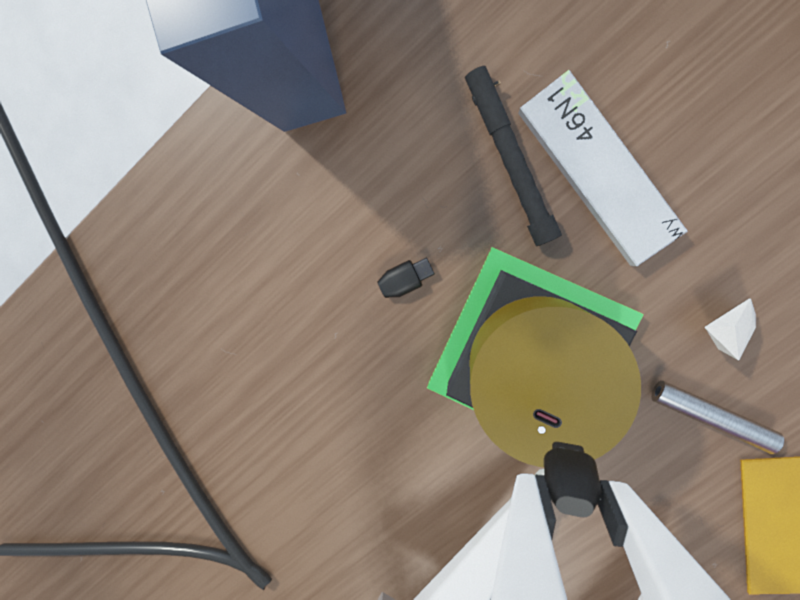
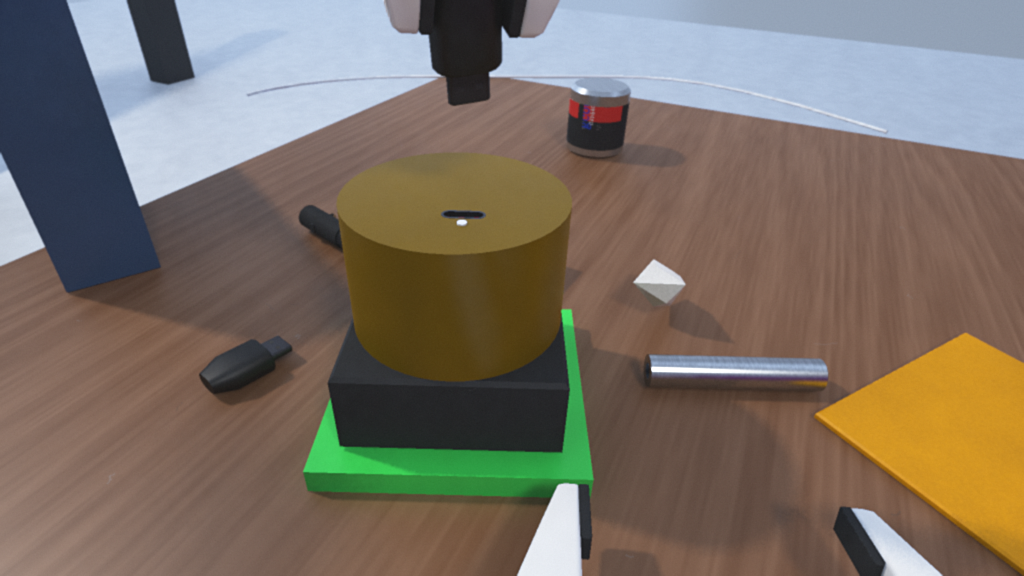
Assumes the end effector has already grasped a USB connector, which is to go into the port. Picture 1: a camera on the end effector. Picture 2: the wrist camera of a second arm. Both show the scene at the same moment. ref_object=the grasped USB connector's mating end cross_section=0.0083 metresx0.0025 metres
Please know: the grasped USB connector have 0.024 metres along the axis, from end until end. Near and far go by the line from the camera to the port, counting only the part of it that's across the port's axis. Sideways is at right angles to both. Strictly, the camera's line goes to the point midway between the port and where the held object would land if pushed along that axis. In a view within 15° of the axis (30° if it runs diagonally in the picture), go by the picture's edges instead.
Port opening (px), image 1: [547, 418]
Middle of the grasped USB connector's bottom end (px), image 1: [567, 446]
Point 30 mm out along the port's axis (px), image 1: [565, 457]
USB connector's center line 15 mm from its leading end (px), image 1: [571, 481]
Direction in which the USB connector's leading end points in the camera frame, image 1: [0.24, -0.30, 0.92]
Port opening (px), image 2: [463, 214]
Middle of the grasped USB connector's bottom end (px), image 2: [469, 100]
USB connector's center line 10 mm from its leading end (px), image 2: [466, 49]
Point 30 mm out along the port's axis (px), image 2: [461, 68]
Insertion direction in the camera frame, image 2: [-0.03, 0.83, 0.56]
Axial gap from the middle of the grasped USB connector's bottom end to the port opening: 23.8 mm
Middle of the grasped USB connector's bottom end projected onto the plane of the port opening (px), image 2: [470, 212]
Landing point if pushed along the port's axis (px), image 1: [552, 417]
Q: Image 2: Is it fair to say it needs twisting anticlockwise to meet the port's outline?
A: No
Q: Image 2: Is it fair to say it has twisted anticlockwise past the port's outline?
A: Yes
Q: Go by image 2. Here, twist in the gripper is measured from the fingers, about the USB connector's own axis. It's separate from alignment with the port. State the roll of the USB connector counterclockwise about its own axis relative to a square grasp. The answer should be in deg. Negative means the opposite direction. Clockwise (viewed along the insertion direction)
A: -0.3
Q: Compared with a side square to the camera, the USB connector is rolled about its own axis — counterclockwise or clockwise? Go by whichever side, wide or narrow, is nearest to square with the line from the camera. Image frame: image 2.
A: Counterclockwise
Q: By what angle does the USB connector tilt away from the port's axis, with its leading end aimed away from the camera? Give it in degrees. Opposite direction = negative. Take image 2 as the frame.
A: 12.9
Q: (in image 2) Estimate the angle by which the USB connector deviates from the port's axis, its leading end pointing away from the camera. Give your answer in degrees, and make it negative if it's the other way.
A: 12.9
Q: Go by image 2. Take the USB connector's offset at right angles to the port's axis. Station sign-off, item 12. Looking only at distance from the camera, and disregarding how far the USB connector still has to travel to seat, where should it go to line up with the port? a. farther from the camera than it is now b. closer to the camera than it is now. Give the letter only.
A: b
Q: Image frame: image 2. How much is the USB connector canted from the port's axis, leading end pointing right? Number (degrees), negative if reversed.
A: 2.7
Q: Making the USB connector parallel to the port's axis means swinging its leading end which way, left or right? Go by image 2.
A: Left
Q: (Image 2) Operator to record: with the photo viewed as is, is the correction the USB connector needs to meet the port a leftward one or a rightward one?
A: Leftward
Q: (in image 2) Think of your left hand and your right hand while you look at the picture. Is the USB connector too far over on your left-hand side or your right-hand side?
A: It's too far over on the right-hand side.
